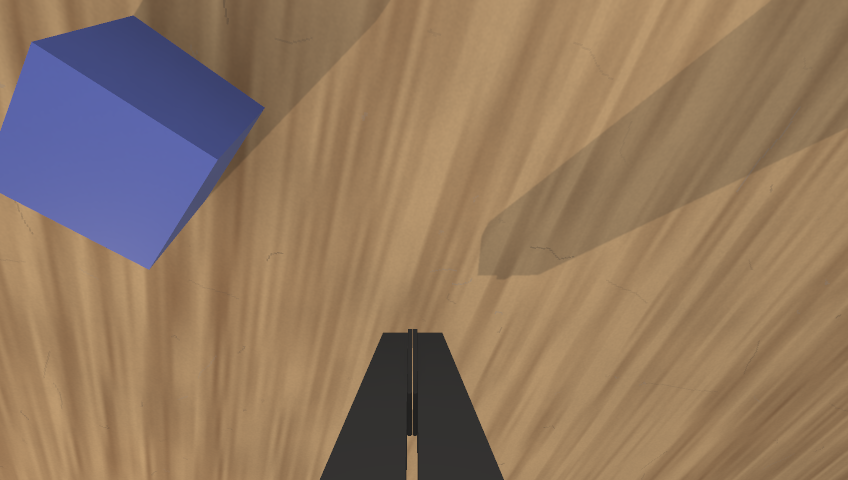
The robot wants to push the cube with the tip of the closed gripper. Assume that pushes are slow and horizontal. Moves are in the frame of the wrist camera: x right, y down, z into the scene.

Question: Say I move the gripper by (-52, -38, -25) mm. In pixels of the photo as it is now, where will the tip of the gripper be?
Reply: (152, 193)

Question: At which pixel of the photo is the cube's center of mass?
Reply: (141, 140)

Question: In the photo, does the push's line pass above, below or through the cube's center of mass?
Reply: Below it

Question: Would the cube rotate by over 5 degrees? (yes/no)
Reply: yes
